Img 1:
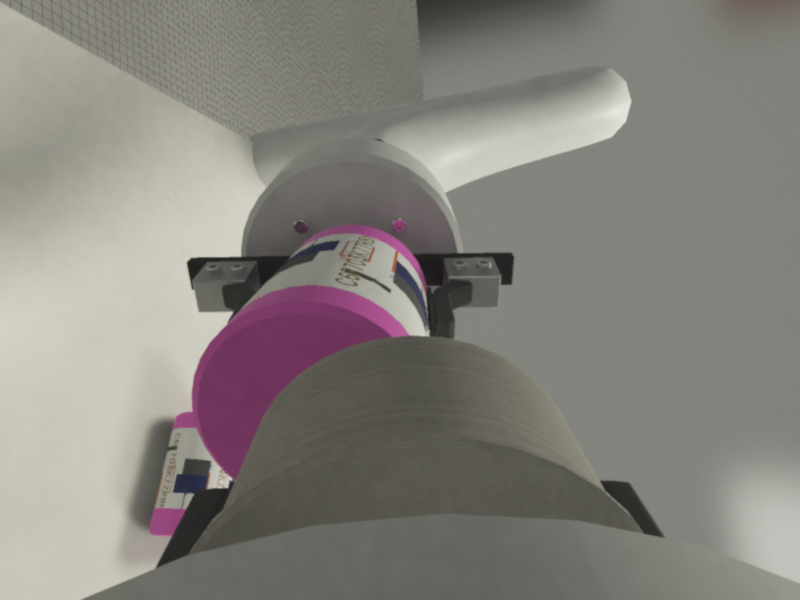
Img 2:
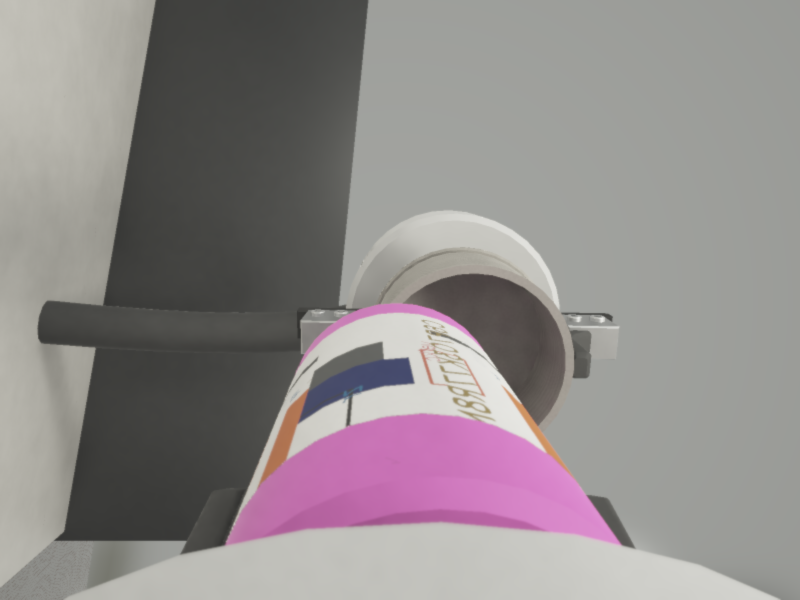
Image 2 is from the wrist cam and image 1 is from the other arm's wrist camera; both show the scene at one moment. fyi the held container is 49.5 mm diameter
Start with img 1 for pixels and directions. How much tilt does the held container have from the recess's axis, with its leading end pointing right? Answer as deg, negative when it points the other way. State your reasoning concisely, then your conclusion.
Leading end at [307, 418]
50 mm back along its center line: [342, 327]
If it were straight, that would be at [332, 326]
The difference has a component of 9.8 px right
At about 3.43 px/mm, that's 9.8 / 3.43 = 2.9 mm
Its tail end leans asin(2.9 / 50) = 3° that way, so its leading end points left
Answer: -3
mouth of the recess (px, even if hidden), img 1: [412, 486]
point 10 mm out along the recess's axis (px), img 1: [410, 452]
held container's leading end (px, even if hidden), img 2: [394, 400]
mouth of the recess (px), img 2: [470, 366]
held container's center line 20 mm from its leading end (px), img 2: [399, 437]
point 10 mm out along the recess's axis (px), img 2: [475, 379]
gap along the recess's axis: 18.1 mm
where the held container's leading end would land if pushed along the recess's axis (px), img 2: [395, 375]
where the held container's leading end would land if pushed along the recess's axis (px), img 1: [291, 474]
